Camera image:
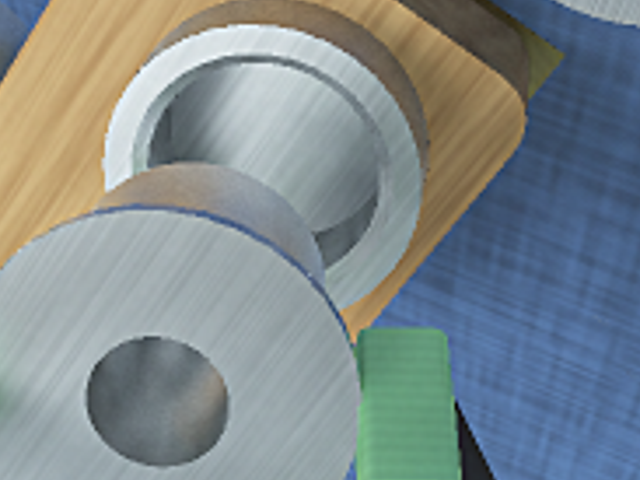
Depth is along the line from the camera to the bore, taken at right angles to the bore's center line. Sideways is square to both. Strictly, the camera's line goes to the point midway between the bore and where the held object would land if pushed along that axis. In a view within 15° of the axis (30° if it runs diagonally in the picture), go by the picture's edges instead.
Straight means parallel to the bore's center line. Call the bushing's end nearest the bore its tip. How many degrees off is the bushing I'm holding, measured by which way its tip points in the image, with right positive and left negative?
-2°
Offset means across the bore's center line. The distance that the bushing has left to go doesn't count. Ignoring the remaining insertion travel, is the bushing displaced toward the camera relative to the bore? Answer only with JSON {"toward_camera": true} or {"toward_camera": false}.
{"toward_camera": false}
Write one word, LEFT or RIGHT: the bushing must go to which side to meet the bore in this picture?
RIGHT
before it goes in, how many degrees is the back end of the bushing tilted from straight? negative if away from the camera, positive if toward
+6°
